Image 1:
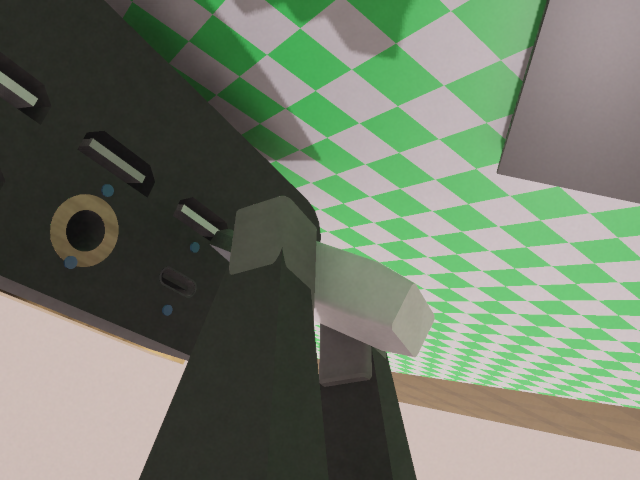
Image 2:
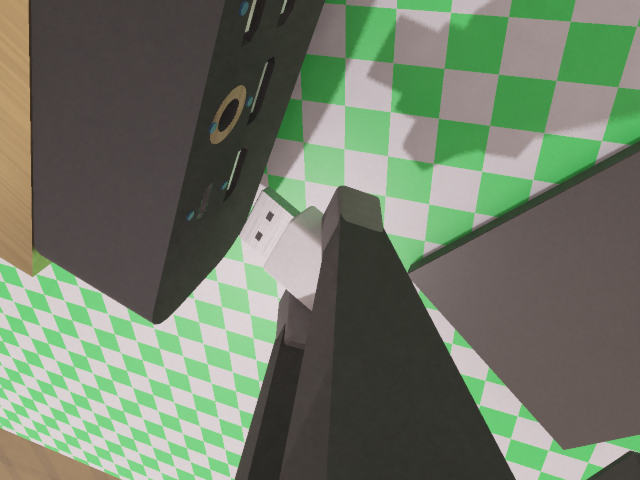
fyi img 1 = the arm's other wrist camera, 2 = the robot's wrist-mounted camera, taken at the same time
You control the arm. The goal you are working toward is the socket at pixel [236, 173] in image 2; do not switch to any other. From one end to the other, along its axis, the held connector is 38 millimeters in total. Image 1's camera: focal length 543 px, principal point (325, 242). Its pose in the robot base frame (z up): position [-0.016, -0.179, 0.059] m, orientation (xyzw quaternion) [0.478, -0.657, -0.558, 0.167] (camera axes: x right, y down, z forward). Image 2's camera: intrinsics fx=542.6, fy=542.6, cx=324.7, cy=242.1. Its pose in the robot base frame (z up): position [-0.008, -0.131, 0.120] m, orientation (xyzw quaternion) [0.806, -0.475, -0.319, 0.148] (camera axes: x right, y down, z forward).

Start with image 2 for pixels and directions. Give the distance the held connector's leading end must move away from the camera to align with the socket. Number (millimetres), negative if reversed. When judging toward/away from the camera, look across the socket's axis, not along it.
+1.5
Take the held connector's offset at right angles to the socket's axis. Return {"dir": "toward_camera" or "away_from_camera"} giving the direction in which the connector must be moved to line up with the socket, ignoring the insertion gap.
{"dir": "away_from_camera"}
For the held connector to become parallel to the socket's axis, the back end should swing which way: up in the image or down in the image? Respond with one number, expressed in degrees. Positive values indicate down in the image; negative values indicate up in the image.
-10
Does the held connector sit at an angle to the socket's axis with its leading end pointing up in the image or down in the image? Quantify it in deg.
10 degrees up
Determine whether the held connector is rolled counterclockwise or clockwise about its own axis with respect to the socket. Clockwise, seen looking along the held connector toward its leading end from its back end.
clockwise
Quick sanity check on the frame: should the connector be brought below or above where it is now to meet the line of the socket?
Above
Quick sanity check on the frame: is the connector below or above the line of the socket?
Below
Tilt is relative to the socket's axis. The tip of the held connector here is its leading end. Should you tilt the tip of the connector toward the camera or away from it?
toward
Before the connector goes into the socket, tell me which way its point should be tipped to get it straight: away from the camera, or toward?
Toward
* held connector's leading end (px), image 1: (235, 251)
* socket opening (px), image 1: (205, 222)
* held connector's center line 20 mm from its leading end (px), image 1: (319, 284)
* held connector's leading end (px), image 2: (255, 209)
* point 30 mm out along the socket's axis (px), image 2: (354, 242)
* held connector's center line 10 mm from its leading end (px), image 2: (290, 239)
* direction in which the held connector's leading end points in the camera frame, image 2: [-0.76, -0.64, 0.14]
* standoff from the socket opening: 8.1 mm
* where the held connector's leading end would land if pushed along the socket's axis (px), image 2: (223, 191)
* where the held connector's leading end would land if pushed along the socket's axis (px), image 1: (205, 247)
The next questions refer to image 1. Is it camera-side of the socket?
No.
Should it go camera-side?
Yes.
